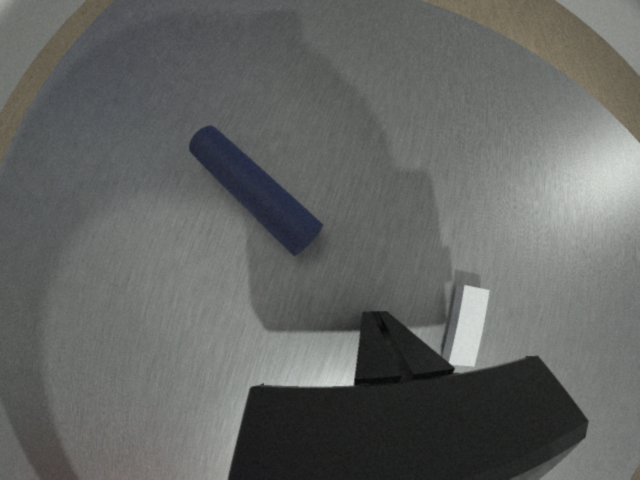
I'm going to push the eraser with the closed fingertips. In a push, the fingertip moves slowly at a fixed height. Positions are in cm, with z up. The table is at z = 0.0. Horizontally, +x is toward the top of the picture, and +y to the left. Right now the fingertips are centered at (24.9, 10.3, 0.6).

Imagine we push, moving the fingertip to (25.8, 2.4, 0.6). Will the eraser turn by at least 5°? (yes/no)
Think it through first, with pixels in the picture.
The push goes from (373, 317) to (484, 295).
In the picture, it goes mostly right.
The center of mass is at (466, 326).
The push's line passes above the center of mass.
Pushing right, above the center of mass, turns it clockwise.
Answer: yes

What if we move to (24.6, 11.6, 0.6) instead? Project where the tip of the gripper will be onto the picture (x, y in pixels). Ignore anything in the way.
(351, 324)
